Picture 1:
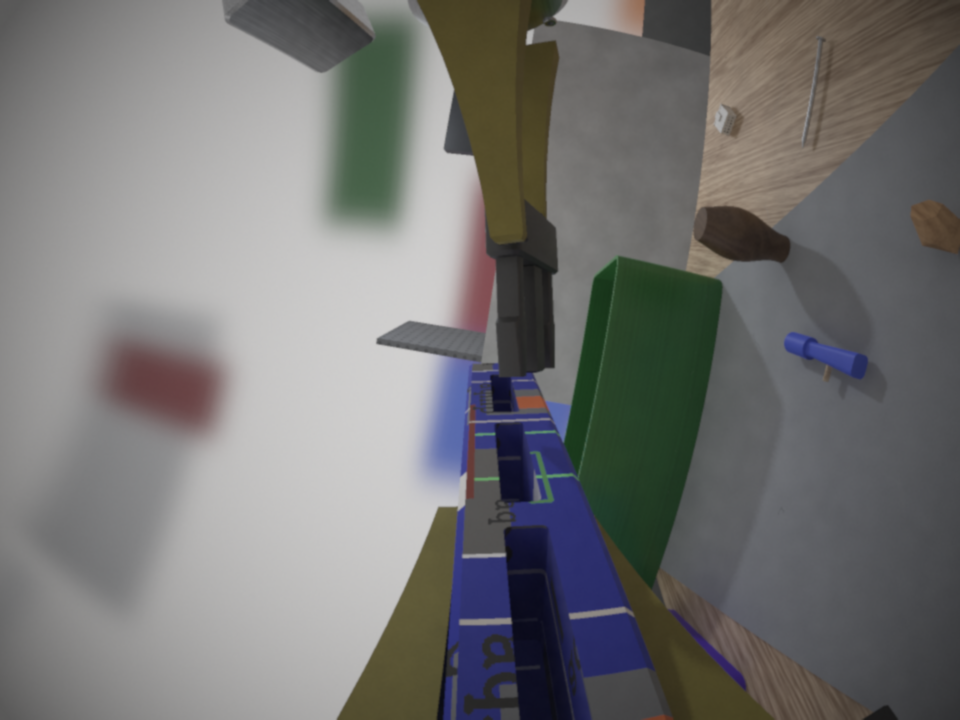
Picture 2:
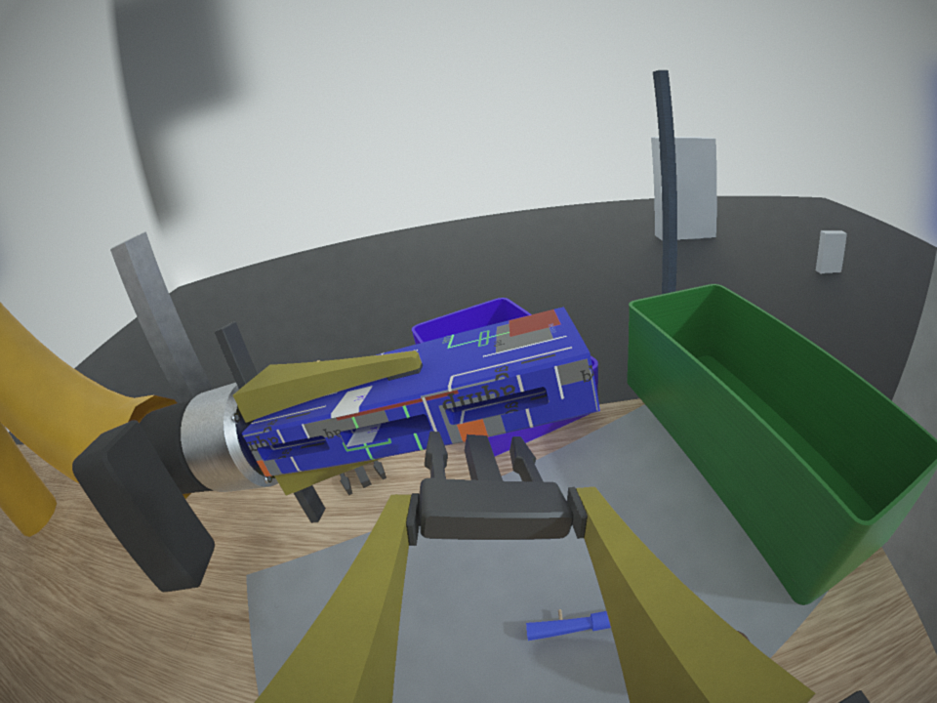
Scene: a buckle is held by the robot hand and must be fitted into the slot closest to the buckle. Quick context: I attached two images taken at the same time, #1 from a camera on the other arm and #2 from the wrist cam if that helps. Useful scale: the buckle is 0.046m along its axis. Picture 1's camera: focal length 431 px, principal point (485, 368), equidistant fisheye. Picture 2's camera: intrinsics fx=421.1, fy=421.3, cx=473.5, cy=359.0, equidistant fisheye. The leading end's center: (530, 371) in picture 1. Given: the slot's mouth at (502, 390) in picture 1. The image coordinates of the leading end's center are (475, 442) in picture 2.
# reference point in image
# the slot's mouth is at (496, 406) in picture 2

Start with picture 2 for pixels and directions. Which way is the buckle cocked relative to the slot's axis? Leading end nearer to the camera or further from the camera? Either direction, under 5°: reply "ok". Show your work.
If it were straight, the buckle would be seen about 33° from end-on
It's seen about 30° from end-on
Its back end leans 33 - 30 = 3° nearer to the camera, so its leading end points further from the camera
=> ok
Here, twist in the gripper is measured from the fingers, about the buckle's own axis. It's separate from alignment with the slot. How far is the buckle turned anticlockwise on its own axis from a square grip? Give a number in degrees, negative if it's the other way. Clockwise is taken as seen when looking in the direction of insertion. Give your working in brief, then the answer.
Across its leading end, its midline runs from (428, 439) to (520, 444)
Square in the fingers, that would run from (428, 445) to (521, 438)
So it's rolled about 9° clockwise
=> -9
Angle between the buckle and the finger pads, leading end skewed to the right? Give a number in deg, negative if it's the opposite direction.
-6
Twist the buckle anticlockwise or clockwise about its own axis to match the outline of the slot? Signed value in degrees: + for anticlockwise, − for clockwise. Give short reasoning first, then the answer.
Across its leading end, its midline runs from (428, 439) to (520, 444)
Matched to the slot, that would run from (430, 456) to (519, 427)
So it's rolled about 24° clockwise
=> 24
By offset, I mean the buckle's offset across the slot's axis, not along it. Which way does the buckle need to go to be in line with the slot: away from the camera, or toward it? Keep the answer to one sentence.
It needs to go toward the camera.
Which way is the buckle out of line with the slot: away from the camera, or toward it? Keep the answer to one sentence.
It is out of line away from the camera.
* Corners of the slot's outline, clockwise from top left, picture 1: (489, 374), (510, 374), (519, 411), (493, 412)
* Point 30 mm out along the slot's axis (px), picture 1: (500, 293)
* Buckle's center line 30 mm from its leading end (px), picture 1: (526, 266)
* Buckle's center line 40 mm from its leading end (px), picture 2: (496, 513)
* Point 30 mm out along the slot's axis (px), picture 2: (495, 454)
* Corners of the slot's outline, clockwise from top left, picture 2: (444, 409), (545, 385), (549, 403), (450, 426)
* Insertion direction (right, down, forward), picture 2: [0.06, -0.36, 0.93]
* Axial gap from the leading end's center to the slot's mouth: 8.5 mm
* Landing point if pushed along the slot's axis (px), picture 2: (476, 429)
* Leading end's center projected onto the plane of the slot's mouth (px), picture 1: (530, 400)
